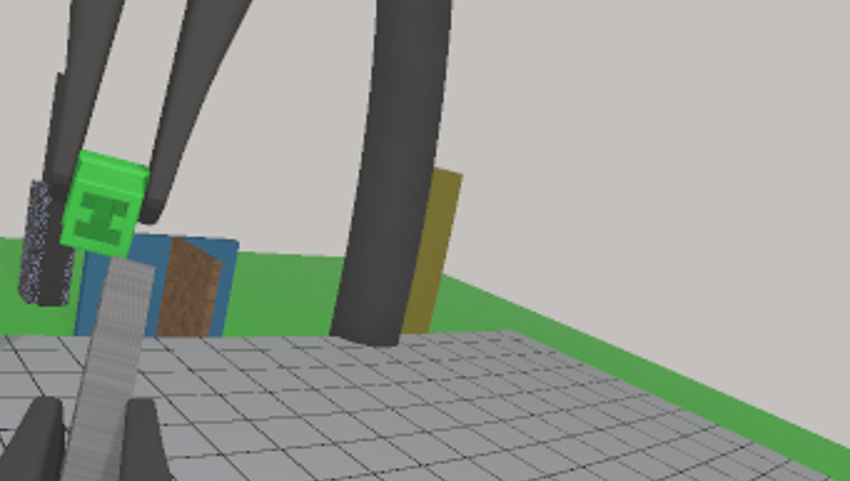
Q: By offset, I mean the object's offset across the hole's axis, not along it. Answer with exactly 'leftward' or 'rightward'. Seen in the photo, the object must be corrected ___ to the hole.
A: leftward
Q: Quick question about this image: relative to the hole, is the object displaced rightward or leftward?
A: It's displaced rightward.
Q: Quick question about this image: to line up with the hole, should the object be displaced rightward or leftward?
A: It should be displaced leftward.
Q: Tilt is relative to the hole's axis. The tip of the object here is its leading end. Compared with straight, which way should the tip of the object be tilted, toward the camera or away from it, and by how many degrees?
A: Away from the camera, 30°
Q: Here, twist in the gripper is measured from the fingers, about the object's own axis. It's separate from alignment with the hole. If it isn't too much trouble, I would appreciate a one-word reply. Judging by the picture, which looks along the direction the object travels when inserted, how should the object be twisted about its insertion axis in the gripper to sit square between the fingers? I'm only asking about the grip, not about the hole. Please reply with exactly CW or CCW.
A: CCW
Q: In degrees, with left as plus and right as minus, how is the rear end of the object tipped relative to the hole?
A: +4°
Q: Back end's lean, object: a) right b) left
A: b
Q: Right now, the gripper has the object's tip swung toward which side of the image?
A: Right
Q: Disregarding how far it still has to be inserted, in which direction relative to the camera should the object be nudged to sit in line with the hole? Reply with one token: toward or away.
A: toward
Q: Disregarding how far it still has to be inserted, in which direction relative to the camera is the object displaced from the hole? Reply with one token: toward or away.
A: away
